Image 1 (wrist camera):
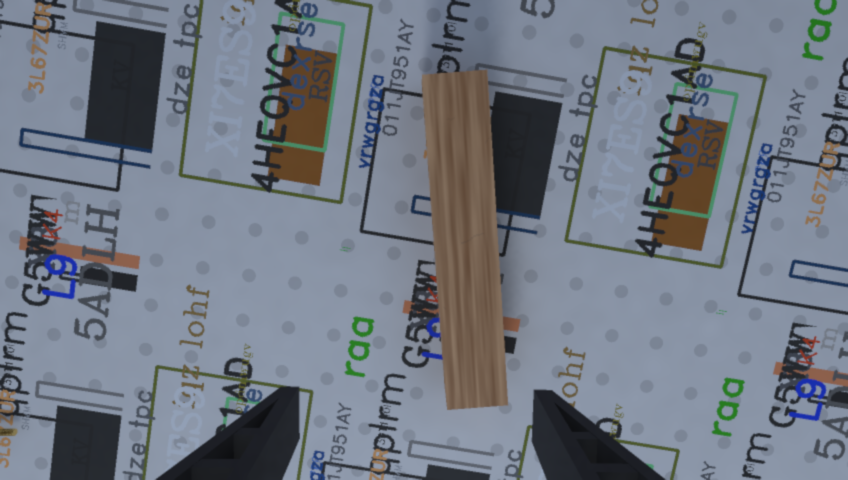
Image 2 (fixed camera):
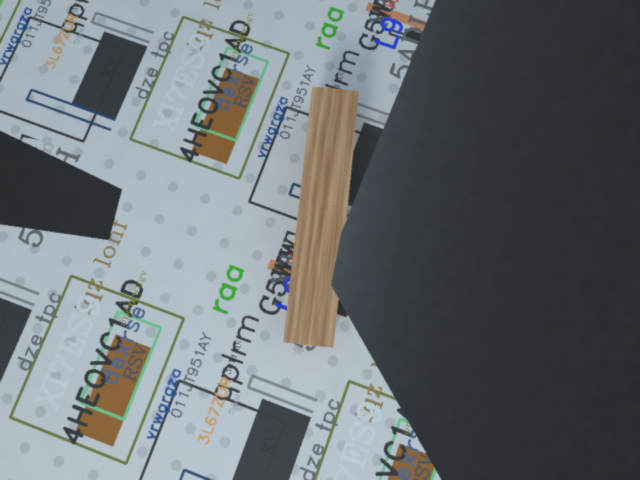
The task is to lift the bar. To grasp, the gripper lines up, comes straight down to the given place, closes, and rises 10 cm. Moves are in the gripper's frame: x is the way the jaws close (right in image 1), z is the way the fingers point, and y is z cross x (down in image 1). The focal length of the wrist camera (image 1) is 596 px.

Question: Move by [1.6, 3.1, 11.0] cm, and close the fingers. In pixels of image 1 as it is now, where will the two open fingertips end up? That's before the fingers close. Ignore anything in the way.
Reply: [394, 377] and [519, 378]

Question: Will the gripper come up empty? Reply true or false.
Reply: false

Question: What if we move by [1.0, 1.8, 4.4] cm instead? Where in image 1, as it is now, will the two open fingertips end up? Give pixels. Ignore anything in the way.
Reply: [364, 409] and [536, 411]

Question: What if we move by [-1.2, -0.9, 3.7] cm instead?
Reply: [283, 325] and [466, 328]
